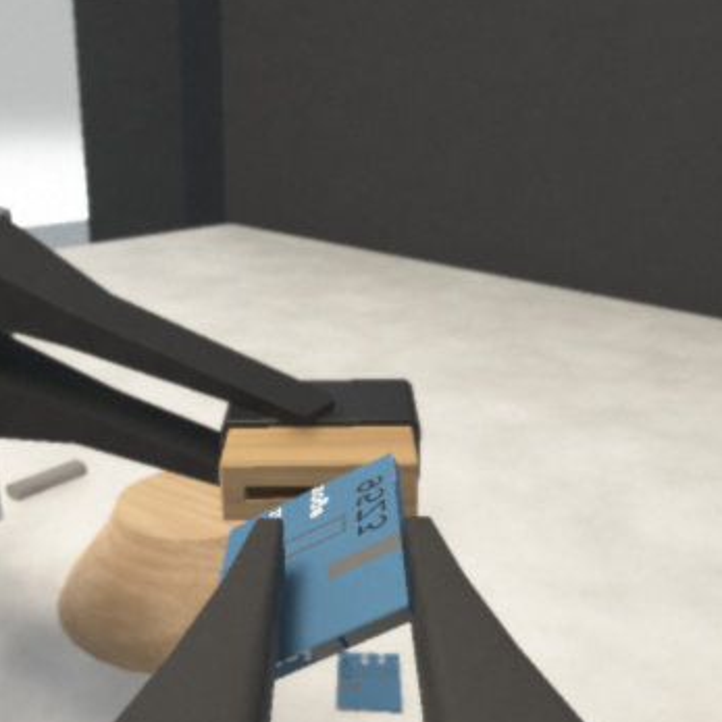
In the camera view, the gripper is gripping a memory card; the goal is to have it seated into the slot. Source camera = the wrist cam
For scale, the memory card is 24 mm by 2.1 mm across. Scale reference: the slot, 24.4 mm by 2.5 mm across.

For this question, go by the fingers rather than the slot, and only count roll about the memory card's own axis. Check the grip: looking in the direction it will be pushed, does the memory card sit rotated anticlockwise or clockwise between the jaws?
It sits rotated anticlockwise between the jaws.

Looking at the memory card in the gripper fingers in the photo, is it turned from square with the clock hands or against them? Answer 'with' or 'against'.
against

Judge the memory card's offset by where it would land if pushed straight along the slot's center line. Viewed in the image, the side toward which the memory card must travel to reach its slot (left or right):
Right

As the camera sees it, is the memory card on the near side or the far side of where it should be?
the near side

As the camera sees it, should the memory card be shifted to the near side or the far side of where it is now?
the far side

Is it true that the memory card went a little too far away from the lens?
No

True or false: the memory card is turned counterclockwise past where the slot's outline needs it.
True

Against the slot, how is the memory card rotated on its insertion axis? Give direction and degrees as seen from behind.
Anticlockwise 28°
